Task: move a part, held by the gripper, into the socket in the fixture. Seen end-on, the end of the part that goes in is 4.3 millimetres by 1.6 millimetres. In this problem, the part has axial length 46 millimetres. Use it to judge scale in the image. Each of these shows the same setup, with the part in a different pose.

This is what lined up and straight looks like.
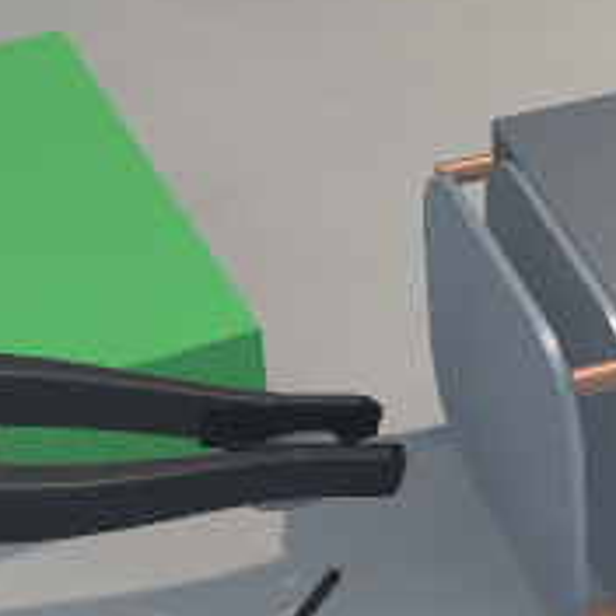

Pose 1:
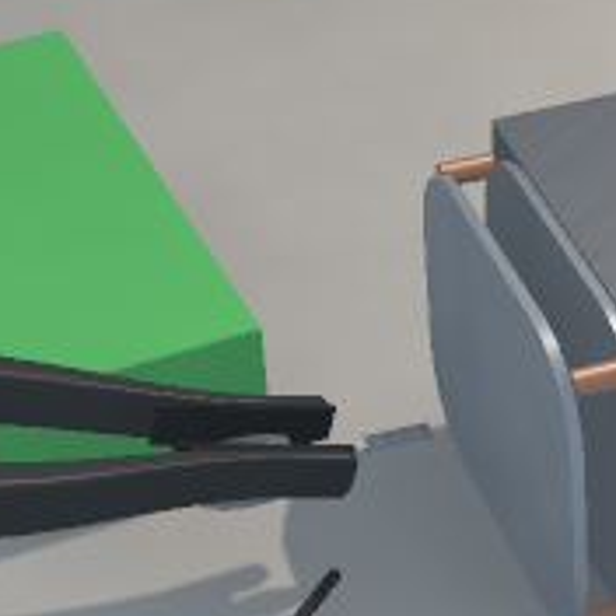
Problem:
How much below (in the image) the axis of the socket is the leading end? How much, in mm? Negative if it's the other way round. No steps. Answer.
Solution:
-1
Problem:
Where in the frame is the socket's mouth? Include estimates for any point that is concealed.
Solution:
(488, 423)
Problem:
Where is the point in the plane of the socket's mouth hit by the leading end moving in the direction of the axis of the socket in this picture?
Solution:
(488, 416)

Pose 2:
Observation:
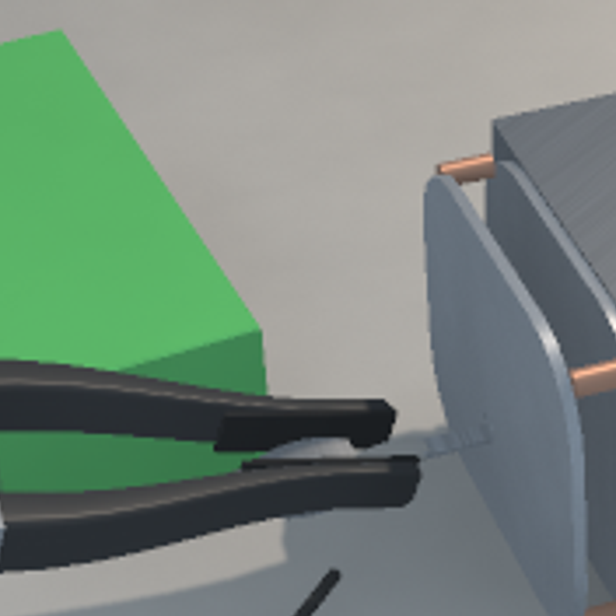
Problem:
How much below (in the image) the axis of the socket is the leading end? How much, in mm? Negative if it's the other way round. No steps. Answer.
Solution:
2
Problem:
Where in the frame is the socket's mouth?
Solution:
(488, 423)
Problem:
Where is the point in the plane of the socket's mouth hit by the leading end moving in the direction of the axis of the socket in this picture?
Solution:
(491, 432)

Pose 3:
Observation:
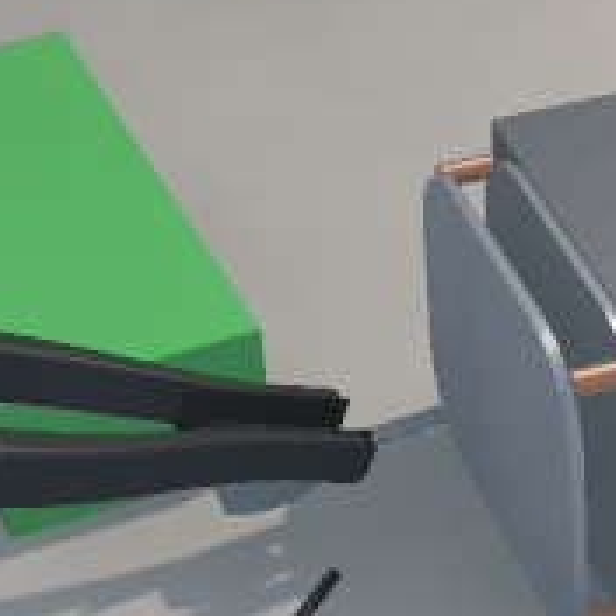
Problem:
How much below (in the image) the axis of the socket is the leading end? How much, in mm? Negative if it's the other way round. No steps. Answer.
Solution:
-4
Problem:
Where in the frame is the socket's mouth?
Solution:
(488, 423)
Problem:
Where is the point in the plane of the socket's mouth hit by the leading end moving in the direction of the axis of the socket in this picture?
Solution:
(474, 405)

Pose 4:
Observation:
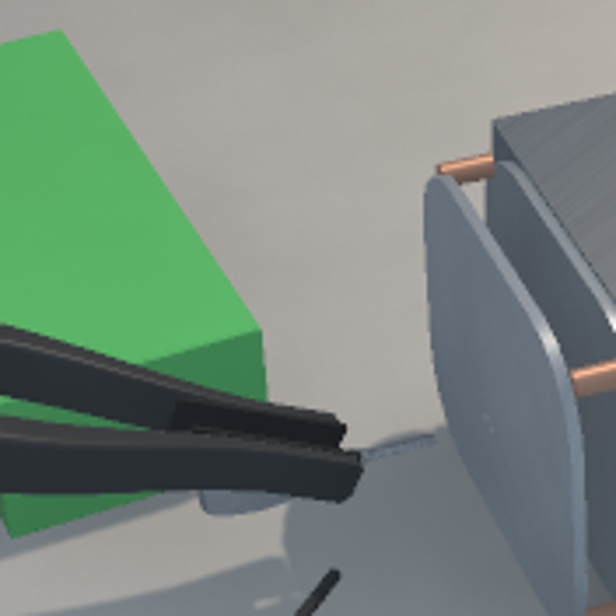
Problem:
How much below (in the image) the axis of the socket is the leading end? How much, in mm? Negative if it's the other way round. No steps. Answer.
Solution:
0
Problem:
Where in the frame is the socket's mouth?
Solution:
(488, 423)
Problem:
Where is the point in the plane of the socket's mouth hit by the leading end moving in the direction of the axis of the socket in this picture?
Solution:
(484, 426)

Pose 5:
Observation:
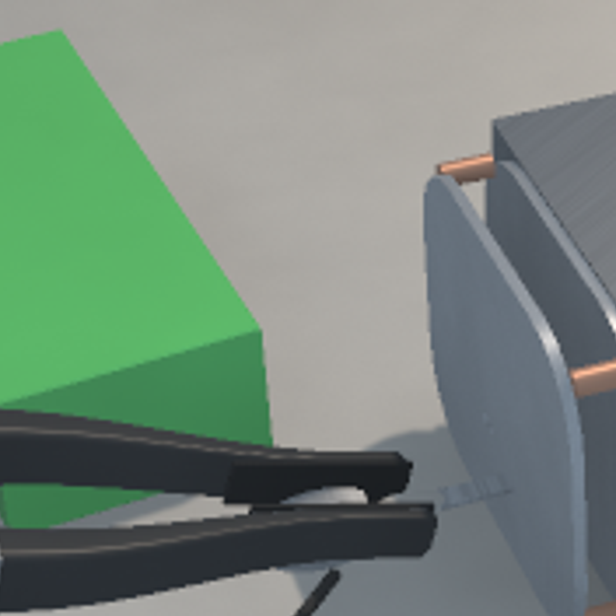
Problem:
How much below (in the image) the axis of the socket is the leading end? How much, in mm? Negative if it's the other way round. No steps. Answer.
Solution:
12
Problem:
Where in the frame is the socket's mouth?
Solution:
(488, 423)
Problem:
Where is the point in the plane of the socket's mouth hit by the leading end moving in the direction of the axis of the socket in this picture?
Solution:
(522, 479)

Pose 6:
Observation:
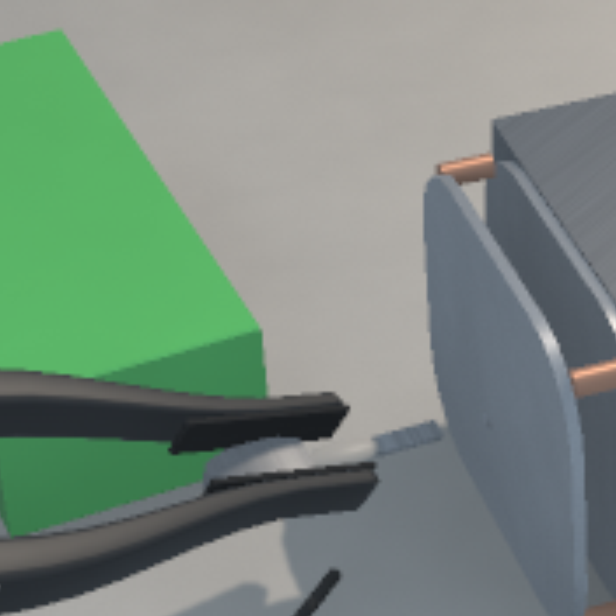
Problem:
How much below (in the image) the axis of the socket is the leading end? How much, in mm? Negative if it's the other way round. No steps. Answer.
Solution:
-1
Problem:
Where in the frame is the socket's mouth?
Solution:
(488, 423)
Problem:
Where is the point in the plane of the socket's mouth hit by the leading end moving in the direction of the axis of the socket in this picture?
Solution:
(489, 417)

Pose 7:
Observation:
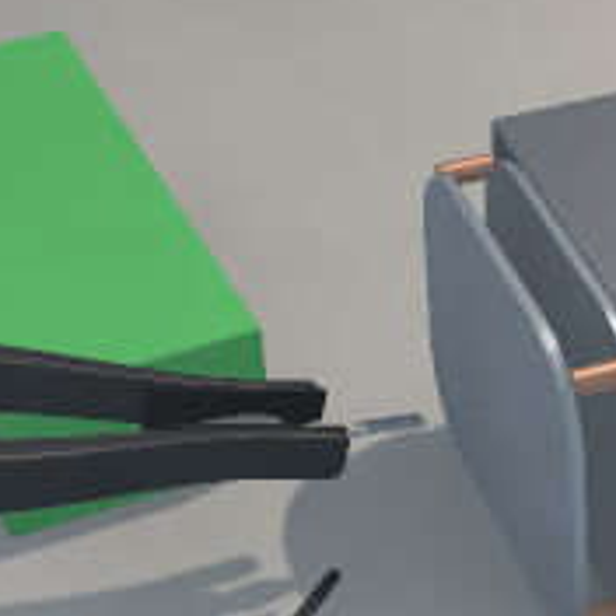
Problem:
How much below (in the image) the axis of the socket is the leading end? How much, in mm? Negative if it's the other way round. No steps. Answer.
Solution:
-4
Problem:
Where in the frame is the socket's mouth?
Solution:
(488, 423)
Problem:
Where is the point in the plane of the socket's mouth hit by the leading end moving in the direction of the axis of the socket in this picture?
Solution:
(482, 404)
